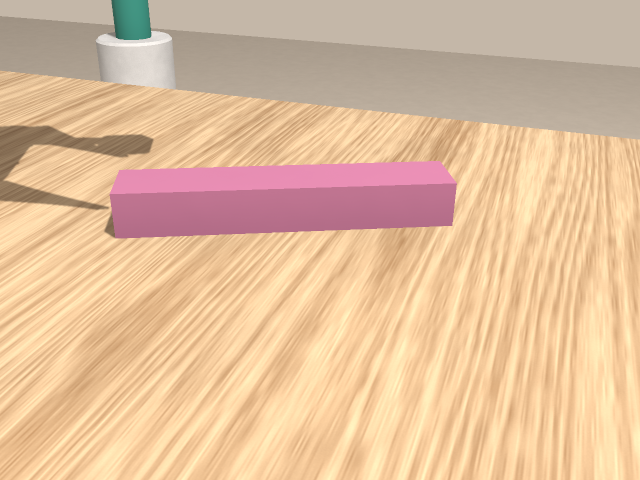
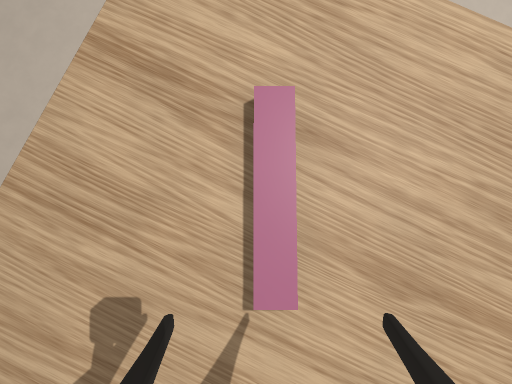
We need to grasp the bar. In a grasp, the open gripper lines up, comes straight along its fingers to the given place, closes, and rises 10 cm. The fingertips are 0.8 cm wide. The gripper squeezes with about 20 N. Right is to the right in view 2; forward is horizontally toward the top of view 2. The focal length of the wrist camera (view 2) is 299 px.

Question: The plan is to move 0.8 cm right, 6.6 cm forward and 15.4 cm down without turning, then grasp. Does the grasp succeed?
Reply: Yes

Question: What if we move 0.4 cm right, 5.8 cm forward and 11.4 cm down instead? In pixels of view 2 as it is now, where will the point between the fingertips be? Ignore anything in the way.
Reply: (272, 199)

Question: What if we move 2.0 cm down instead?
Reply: (275, 306)

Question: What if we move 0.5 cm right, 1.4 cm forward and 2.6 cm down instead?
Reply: (284, 275)

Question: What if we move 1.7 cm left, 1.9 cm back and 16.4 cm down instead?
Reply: (248, 285)
